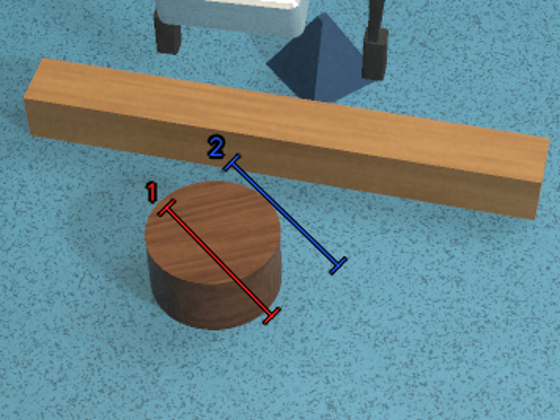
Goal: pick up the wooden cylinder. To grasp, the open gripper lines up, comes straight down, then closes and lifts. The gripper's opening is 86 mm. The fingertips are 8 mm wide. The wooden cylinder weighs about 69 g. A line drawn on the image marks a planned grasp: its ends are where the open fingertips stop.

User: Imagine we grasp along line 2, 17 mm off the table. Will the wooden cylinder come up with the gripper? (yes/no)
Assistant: no
